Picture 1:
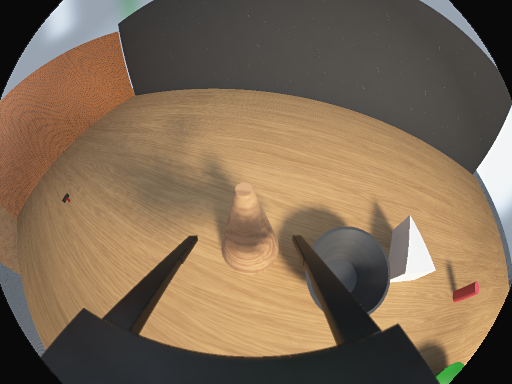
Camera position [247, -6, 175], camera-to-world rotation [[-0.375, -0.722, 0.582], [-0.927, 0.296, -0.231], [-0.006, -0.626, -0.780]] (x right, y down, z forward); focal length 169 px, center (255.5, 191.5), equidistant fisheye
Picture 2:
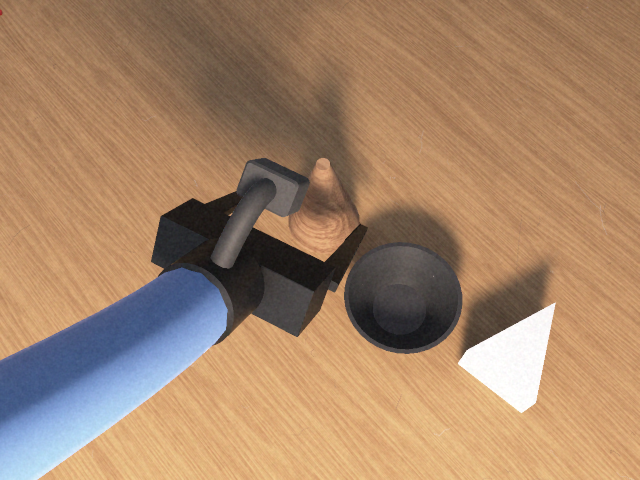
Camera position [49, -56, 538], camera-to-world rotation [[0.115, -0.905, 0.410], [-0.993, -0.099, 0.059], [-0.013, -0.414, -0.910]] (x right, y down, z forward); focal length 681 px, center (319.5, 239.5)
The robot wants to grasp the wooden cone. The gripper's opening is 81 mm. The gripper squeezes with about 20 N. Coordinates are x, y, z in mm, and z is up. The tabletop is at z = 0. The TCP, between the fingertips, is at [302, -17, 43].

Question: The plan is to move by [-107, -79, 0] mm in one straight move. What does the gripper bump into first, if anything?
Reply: Nothing

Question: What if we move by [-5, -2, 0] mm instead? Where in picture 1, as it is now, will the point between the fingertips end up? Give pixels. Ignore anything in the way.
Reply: [247, 243]

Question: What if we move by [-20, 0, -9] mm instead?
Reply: [253, 263]

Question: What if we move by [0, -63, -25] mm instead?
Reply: [302, 226]

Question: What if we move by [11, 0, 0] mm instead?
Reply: [239, 228]
